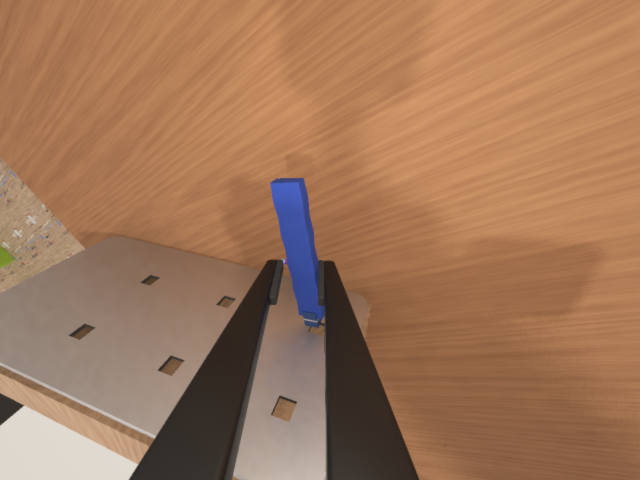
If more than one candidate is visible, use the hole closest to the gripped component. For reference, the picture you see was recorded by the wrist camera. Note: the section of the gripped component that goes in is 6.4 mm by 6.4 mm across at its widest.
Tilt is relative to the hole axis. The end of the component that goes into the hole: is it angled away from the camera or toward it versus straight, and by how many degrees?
Toward the camera, 4°
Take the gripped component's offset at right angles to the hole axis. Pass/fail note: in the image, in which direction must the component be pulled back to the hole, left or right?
Right
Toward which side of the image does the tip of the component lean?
Right
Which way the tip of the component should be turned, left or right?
It should be turned to the left.
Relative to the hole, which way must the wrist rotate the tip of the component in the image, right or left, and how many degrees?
Left, 9 degrees
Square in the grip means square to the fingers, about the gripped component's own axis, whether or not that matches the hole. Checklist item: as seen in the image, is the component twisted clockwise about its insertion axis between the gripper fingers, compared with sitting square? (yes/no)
Yes
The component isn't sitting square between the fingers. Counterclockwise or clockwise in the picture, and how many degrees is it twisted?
Clockwise, 21°
